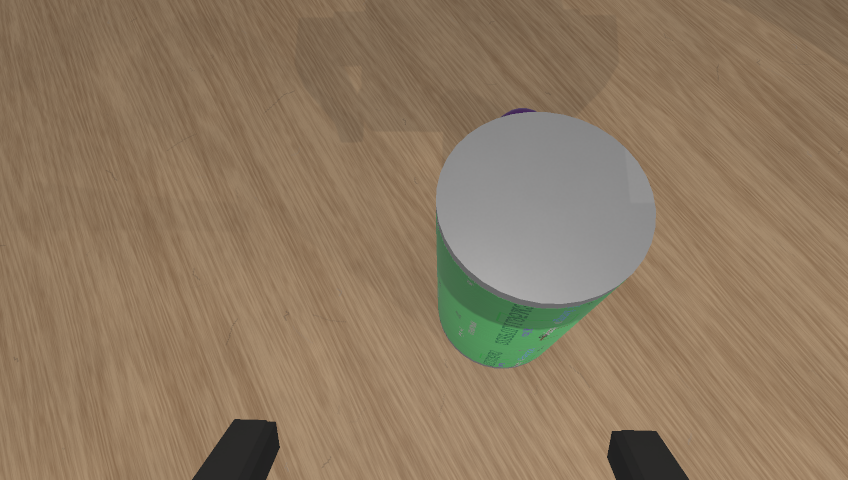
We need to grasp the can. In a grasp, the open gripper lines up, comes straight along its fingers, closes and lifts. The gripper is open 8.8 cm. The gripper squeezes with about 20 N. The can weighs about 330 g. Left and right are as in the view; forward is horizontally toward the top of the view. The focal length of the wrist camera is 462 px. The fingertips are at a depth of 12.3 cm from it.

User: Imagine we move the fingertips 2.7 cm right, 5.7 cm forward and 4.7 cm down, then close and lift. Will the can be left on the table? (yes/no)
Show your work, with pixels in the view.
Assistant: Open fingertips: (396, 286) and (614, 289)
Their height above the table: 6.6 cm
Way in: clear.
The fingers overlap it by 3.6 cm from their tips.
Width at the pads: 6.2 cm
Once gripped, the pads press on it about 15° from head-on.
Weight: about 330 g
Center of mass: (514, 268)
The pads can hold that.
Answer: no
